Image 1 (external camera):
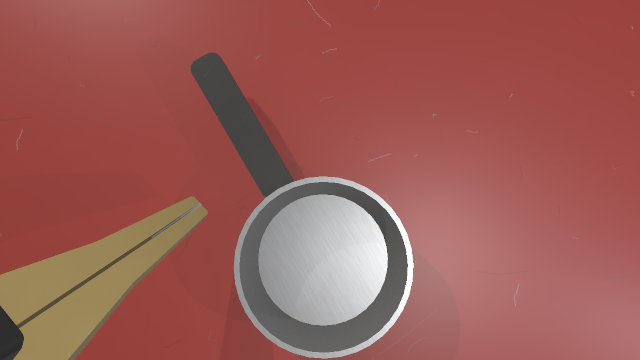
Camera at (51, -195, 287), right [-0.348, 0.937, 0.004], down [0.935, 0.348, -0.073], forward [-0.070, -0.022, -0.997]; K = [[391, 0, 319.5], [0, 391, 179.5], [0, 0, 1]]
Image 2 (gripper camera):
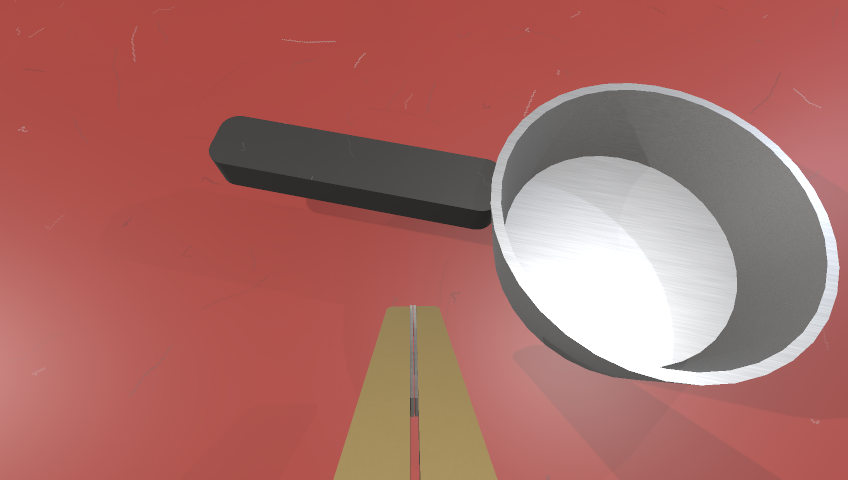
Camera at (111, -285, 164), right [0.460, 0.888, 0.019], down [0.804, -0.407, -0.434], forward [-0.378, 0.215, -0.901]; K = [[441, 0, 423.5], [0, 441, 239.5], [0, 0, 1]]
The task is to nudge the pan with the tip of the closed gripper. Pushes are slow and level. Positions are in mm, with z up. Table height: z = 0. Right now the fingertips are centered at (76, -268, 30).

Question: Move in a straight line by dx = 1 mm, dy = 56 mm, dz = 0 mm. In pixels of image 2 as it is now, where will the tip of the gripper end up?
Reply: (561, 243)

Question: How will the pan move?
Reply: It slides along with almost no turn.
